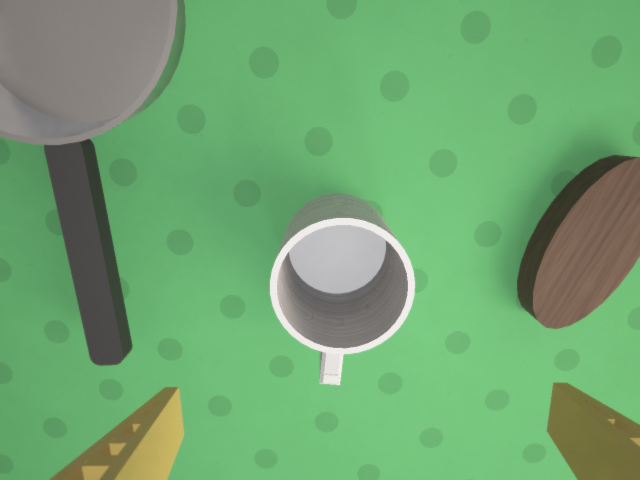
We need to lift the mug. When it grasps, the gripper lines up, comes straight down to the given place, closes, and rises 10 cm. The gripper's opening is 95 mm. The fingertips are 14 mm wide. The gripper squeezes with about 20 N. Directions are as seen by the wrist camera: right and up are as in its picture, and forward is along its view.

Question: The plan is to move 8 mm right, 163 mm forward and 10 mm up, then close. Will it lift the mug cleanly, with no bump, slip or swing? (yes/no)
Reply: yes

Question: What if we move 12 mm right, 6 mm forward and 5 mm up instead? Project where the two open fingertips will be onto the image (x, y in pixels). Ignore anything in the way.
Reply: [233, 382] and [582, 378]

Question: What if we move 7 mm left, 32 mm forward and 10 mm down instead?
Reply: [192, 404] and [477, 400]

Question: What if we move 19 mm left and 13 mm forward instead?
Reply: [130, 393] and [459, 389]

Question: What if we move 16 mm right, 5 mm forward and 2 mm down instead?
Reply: [246, 410] and [600, 406]
